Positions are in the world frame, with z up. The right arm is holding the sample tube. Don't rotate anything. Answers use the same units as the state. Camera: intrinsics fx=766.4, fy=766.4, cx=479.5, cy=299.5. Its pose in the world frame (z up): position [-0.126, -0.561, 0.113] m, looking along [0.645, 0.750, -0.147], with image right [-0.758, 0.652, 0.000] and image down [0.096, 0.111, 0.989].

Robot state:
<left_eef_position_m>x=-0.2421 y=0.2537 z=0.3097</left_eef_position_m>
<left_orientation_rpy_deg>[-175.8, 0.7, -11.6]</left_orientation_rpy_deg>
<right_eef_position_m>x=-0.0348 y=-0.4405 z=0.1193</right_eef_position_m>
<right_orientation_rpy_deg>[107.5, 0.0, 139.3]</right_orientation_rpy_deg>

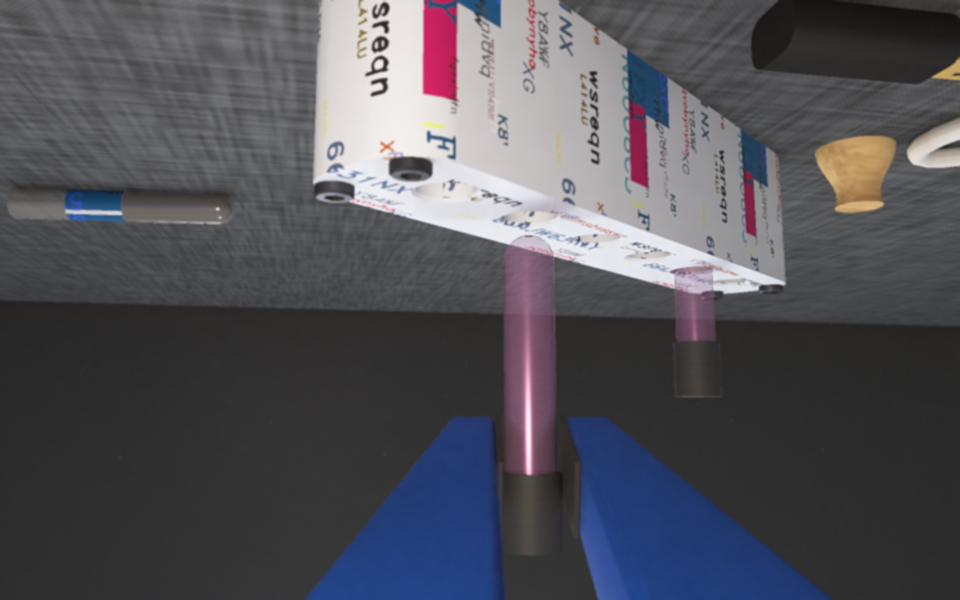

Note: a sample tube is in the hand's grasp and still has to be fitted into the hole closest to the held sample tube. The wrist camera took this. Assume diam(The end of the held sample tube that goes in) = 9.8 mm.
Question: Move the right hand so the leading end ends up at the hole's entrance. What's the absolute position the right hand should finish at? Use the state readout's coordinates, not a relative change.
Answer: x=-0.0356 y=-0.4409 z=0.1162
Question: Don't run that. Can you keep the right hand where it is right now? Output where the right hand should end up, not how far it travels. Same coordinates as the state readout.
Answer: x=-0.0348 y=-0.4405 z=0.1193
